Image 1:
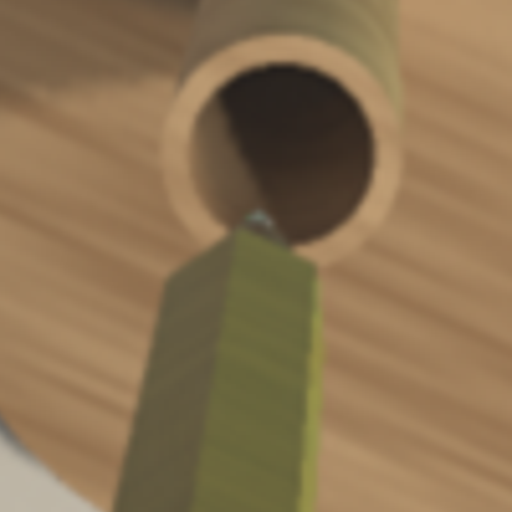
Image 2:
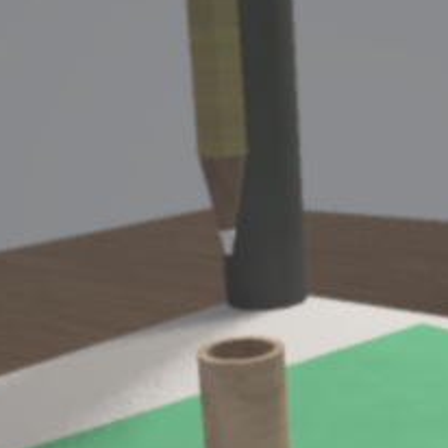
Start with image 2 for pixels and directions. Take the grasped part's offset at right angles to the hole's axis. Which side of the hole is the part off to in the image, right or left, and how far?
Left, 1 mm
